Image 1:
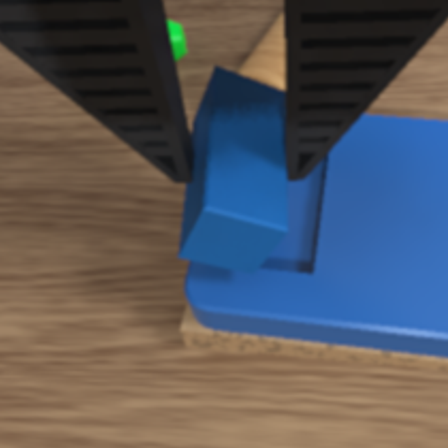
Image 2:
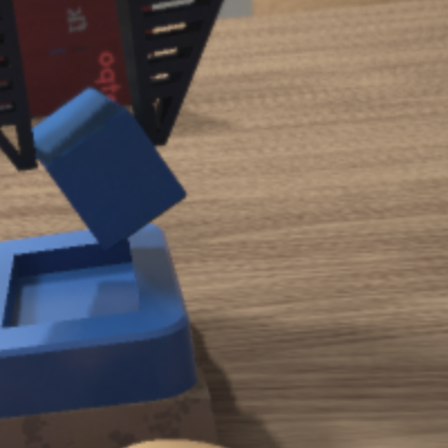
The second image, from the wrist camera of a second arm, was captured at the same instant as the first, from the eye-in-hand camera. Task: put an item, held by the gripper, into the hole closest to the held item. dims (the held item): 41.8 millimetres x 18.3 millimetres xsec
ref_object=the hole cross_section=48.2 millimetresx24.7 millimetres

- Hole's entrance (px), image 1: (278, 196)
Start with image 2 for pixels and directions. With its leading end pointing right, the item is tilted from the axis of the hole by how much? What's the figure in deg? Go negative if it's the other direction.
26
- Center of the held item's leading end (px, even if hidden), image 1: (220, 196)
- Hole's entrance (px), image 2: (70, 279)
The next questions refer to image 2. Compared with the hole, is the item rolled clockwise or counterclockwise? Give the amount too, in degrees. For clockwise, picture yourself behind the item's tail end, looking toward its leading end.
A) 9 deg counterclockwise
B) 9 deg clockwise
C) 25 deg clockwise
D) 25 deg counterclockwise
A
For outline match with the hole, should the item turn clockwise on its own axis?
Yes
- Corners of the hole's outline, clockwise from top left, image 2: (13, 254), (128, 238), (141, 310), (1, 328)
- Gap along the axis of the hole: 10.8 mm
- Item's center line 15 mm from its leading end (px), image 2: (84, 144)
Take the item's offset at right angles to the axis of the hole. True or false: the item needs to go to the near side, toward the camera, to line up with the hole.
True
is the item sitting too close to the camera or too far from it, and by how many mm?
too far from the camera, 10.6 mm
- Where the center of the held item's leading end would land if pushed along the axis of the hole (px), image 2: (134, 255)
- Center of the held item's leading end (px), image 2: (126, 203)
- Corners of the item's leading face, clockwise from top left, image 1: (193, 126), (253, 146), (250, 272), (180, 257)
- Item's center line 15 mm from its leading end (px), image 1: (241, 157)
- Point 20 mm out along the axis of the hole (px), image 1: (276, 141)
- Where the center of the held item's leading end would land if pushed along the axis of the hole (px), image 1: (225, 222)
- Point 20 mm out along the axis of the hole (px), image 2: (54, 181)
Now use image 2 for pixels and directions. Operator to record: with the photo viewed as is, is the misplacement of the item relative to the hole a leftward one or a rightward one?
Rightward
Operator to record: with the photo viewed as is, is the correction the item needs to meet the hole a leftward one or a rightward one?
Leftward
